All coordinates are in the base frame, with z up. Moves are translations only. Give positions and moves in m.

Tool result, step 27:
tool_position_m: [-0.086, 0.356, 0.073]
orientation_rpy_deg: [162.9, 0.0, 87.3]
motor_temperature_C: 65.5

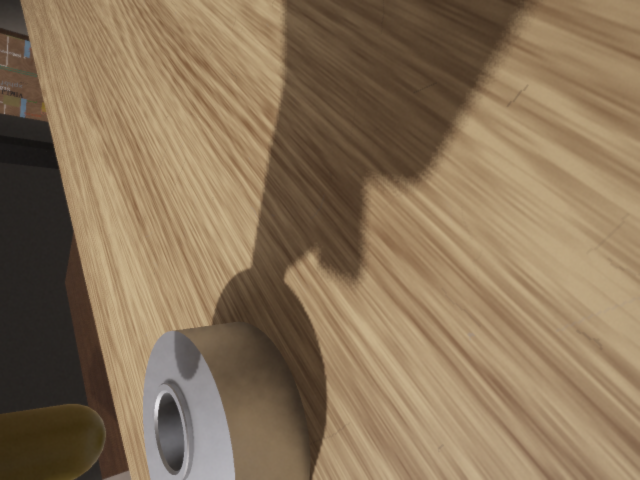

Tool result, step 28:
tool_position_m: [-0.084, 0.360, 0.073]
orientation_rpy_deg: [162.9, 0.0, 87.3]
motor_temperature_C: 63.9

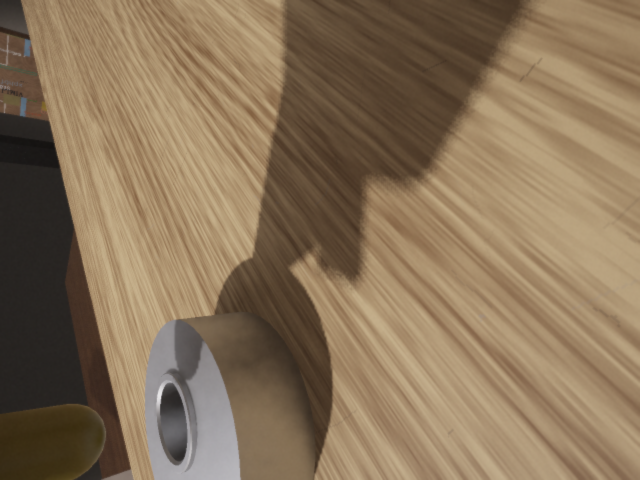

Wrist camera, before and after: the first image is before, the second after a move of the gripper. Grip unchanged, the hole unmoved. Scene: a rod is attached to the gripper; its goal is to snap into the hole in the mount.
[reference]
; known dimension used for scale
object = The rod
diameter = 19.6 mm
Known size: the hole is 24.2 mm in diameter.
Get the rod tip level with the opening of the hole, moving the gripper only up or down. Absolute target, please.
[-0.084, 0.360, 0.054]
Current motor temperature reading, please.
63.9 C
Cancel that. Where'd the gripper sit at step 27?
[-0.086, 0.356, 0.073]
